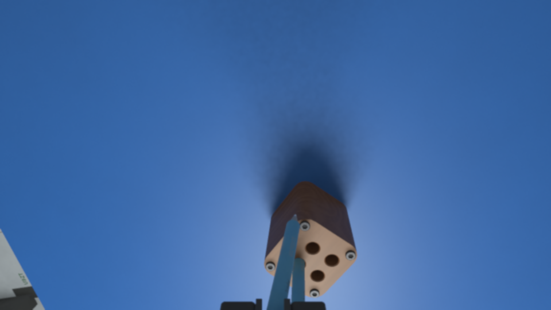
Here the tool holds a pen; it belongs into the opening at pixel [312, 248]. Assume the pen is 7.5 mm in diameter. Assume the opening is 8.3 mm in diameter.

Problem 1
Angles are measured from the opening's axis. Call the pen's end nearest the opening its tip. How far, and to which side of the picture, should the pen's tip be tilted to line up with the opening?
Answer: 5° to the left

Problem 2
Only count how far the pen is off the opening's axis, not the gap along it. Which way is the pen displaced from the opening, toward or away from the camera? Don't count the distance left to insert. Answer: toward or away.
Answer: toward

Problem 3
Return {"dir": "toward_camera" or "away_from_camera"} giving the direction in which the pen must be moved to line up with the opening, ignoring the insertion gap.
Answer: {"dir": "away_from_camera"}

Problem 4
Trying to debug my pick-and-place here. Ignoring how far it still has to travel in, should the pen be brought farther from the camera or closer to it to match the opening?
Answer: Farther

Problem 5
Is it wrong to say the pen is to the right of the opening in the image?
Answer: Yes

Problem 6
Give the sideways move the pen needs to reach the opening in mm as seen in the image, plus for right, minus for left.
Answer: +10 mm
